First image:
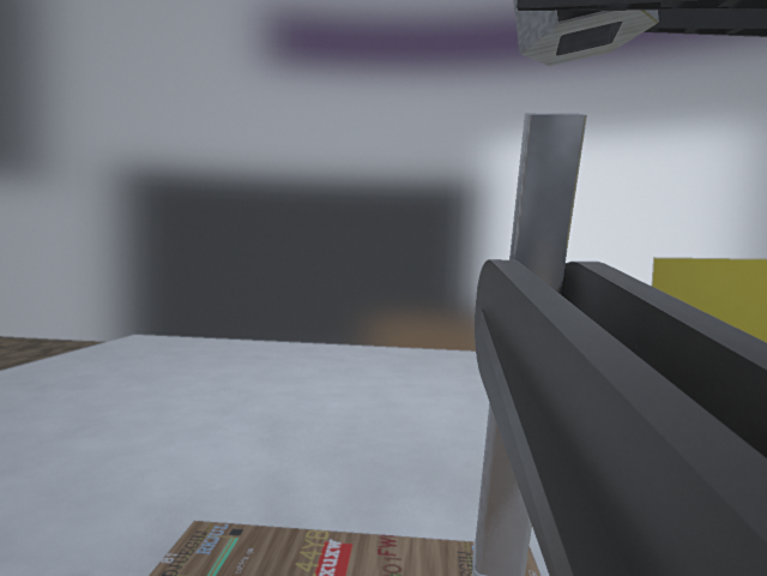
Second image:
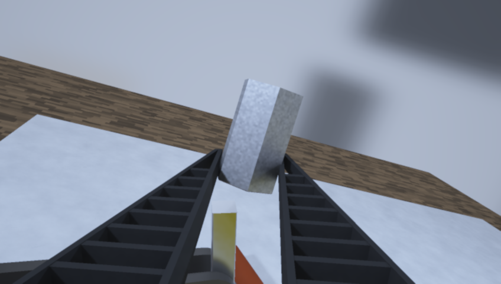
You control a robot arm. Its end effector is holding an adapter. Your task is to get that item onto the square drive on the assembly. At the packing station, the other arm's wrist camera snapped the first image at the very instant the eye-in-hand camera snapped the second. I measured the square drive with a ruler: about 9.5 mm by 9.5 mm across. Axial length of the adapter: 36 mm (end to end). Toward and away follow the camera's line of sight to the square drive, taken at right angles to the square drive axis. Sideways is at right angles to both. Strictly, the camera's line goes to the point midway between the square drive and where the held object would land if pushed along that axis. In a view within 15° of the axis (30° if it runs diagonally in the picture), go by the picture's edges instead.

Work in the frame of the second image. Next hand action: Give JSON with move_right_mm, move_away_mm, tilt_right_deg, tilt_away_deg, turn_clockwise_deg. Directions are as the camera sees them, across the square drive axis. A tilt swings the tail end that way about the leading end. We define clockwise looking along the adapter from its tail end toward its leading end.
{"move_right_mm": -7.1, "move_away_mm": 4.1, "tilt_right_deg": -15, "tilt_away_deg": -14, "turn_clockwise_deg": -2}

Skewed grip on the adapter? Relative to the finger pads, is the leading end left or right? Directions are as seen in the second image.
left
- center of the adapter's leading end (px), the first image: (587, 39)
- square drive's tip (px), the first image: (554, 114)
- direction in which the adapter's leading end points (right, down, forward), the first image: [0.13, 0.99, 0.04]
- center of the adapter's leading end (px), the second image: (243, 183)
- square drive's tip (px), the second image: (224, 206)
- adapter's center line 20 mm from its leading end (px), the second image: (259, 131)
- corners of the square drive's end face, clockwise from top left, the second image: (211, 200), (234, 200), (237, 212), (212, 213)
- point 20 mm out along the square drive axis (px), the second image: (225, 159)
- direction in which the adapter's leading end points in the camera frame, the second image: [-0.30, 0.95, 0.10]
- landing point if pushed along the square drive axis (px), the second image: (242, 212)
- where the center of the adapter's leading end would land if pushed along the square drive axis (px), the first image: (576, 113)
